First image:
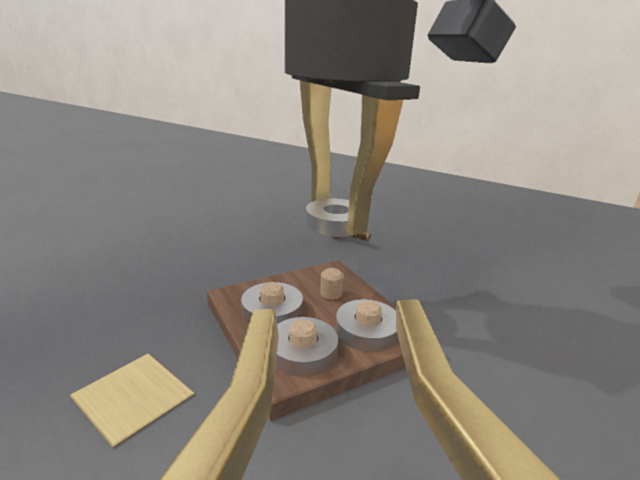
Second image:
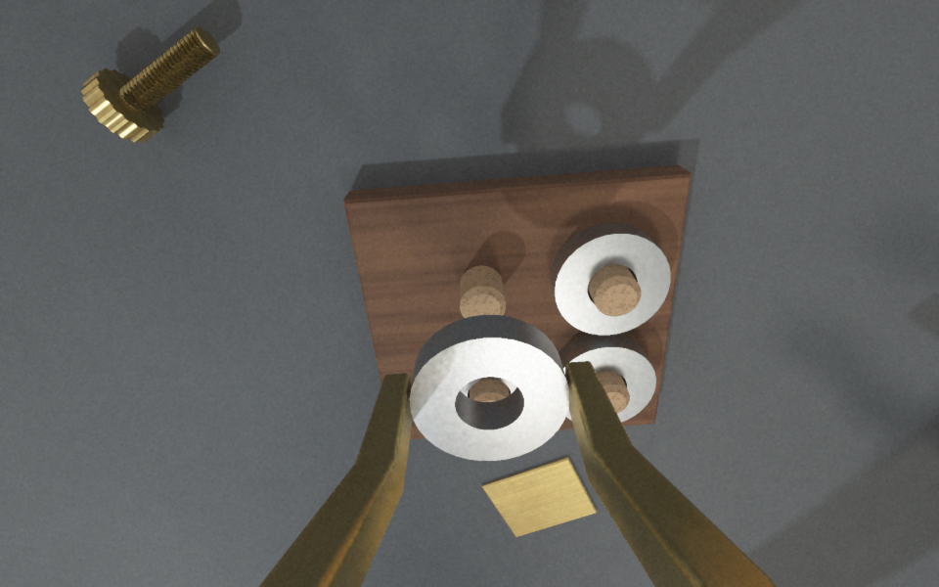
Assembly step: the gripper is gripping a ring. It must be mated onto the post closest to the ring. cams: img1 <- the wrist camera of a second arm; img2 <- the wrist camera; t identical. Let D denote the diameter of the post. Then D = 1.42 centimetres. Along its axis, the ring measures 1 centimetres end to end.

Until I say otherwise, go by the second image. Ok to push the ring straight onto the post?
Yes. It's lined up and straight, so guide it straight on.
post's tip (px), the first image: [332, 272]
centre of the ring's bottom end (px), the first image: [335, 224]
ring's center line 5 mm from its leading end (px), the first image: [336, 216]
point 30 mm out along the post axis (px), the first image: [335, 228]
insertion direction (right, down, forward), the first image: [-0.04, 0.90, 0.43]
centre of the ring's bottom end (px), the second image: [487, 377]
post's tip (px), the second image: [483, 309]
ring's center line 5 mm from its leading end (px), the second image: [488, 390]
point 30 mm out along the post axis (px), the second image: [487, 370]
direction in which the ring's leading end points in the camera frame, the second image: [-0.01, -0.48, 0.88]
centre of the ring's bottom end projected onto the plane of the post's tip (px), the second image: [482, 308]
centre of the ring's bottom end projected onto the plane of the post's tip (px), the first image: [332, 272]
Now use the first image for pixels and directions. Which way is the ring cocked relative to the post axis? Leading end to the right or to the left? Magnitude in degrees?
0°
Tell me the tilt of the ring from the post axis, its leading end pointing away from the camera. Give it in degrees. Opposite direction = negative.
0
